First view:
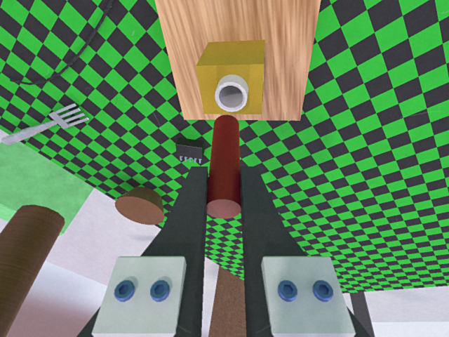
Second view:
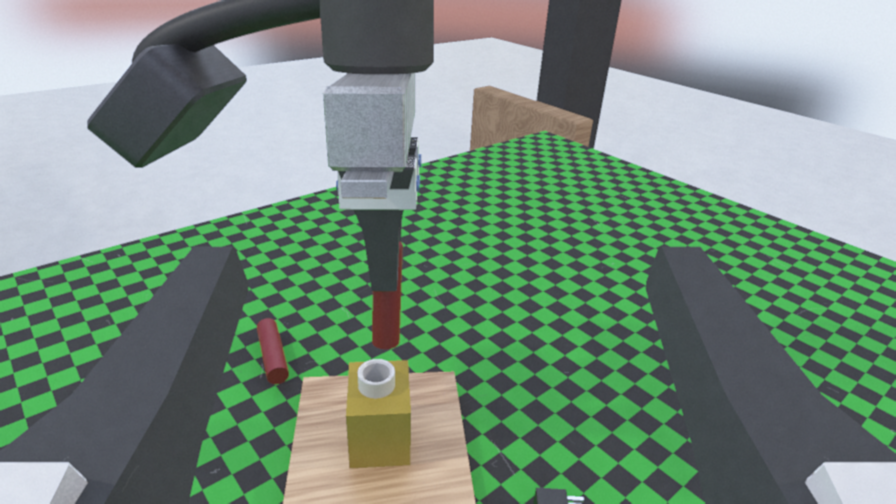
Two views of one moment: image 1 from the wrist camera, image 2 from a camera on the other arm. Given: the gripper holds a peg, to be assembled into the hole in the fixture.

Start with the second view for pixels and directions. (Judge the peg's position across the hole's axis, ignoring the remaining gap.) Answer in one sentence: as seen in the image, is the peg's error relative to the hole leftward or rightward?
Its error is rightward.
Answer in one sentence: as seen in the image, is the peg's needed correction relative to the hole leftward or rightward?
Its needed correction is leftward.
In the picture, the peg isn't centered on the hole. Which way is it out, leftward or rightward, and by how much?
Rightward, 5.0 mm
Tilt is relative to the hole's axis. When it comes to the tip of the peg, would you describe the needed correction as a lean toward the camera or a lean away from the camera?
Away
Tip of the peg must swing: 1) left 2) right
2
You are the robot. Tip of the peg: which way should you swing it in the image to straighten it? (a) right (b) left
a
